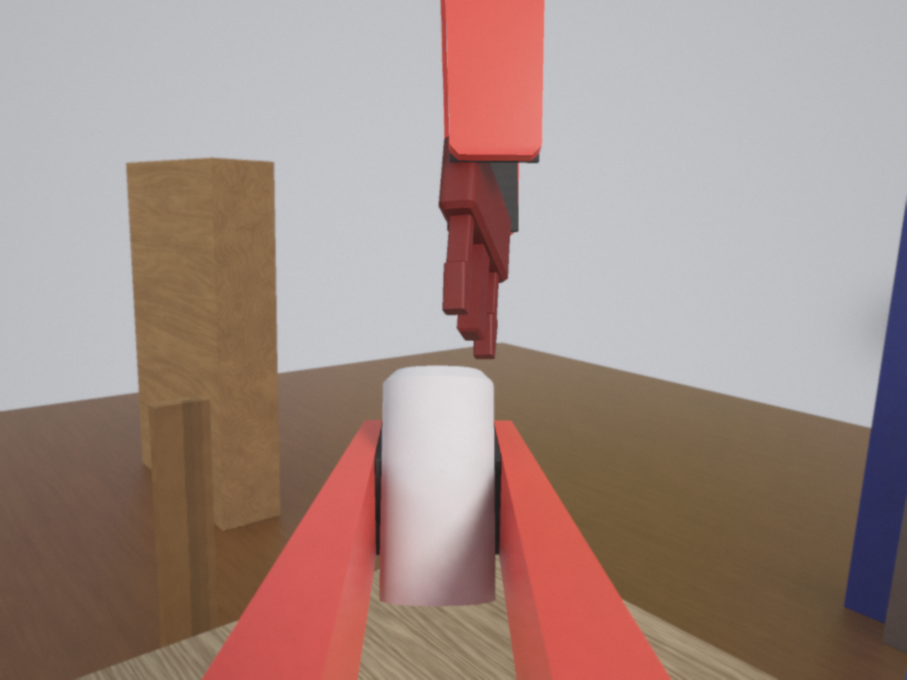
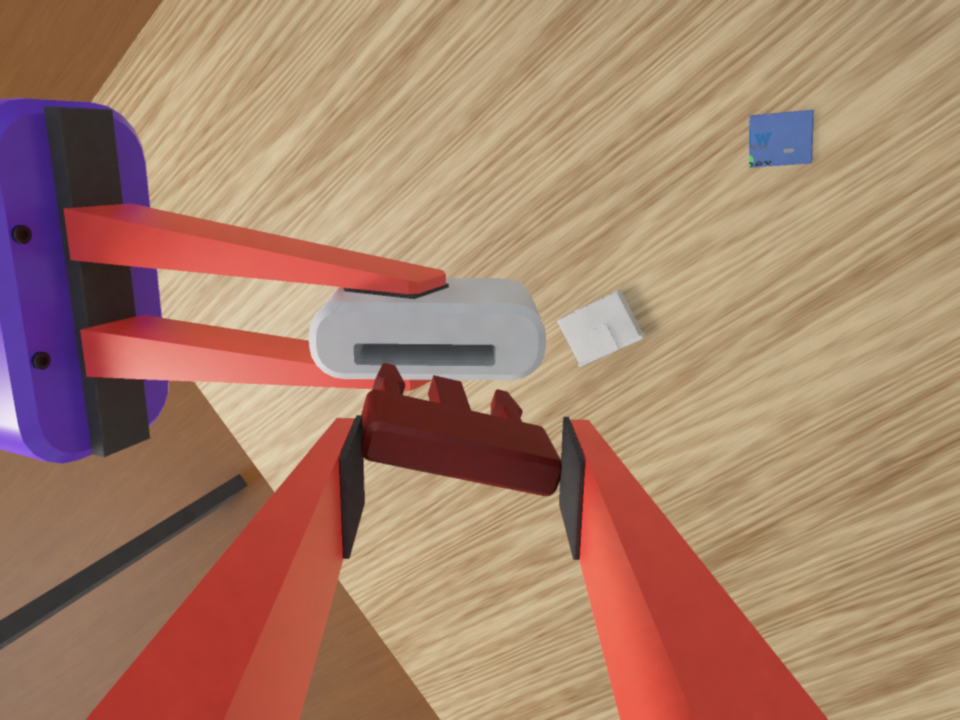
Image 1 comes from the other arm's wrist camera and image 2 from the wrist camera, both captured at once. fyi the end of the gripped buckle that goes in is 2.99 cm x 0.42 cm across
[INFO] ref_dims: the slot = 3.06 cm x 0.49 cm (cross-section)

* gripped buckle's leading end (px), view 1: x=470, y=336
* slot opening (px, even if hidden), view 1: x=452, y=389
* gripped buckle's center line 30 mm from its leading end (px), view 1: x=479, y=197
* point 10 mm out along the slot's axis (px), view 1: x=452, y=335
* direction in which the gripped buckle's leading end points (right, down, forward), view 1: [-0.07, 0.94, -0.33]
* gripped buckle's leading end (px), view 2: x=444, y=386
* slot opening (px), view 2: x=424, y=354
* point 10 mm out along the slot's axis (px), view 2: x=422, y=367
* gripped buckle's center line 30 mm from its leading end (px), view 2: x=463, y=452
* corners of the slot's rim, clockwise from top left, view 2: x=353, y=343, x=496, y=344, x=495, y=366, x=354, y=365
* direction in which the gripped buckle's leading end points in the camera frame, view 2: [-0.15, -0.35, 0.92]
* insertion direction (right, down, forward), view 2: [-0.02, -0.29, 0.96]
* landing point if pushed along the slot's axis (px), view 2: x=445, y=371
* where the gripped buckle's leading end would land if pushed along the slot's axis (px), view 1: x=471, y=393

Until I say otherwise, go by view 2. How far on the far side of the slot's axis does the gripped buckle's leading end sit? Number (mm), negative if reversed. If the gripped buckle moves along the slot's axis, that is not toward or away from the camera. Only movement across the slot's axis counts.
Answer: 3.0

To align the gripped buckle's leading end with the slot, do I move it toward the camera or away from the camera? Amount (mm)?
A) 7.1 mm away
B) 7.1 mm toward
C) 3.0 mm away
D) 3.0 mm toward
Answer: D

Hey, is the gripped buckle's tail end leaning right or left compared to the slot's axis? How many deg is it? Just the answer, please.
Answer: right, 8°

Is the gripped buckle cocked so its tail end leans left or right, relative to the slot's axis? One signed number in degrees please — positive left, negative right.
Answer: -8

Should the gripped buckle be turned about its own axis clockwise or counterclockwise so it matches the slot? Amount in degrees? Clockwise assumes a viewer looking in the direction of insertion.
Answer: counterclockwise, 16°

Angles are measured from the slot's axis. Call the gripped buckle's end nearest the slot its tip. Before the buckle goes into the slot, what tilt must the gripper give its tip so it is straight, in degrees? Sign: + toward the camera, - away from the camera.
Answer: -3°

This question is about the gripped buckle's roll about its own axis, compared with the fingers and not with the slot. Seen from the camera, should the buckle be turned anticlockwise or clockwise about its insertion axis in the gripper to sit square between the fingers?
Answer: Anticlockwise

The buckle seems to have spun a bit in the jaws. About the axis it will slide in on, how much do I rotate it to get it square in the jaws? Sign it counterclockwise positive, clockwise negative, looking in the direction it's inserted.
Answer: 16°

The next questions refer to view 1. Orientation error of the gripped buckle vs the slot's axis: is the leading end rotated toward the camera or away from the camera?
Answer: toward
